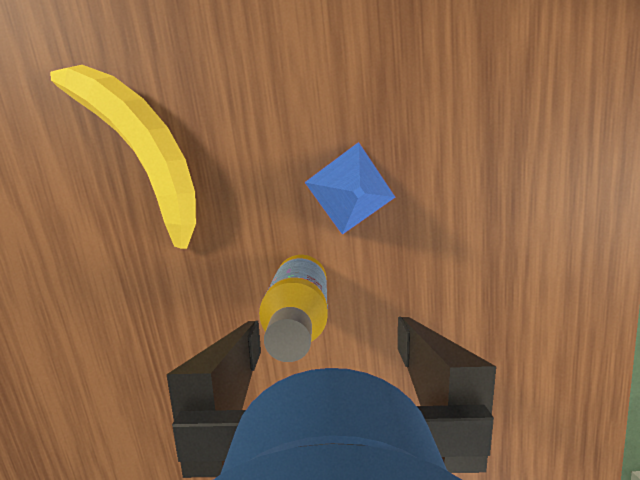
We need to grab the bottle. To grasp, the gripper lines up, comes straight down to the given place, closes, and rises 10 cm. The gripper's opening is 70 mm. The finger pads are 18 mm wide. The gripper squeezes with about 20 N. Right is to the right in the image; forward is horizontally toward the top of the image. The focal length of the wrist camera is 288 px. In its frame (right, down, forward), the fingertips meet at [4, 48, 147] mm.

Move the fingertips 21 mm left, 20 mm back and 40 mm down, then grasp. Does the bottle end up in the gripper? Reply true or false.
true
